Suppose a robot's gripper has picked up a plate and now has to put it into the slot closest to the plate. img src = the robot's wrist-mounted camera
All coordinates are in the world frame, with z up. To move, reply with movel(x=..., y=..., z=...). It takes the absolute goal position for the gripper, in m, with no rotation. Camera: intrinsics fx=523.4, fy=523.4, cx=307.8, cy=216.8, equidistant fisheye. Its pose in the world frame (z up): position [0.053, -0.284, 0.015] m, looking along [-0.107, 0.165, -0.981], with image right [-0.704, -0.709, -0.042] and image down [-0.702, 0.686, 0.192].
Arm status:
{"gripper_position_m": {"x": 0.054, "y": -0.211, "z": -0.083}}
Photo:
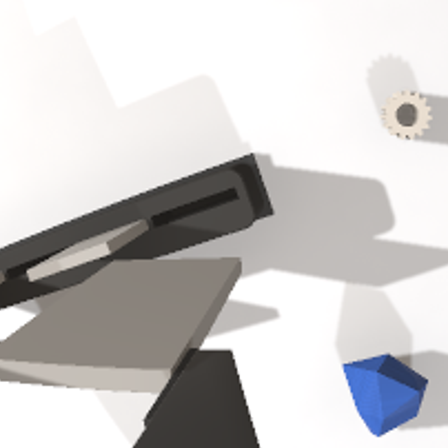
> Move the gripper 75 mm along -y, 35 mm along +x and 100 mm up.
movel(x=0.089, y=-0.286, z=0.017)
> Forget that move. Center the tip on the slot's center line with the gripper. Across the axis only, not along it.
movel(x=0.068, y=-0.204, z=-0.083)
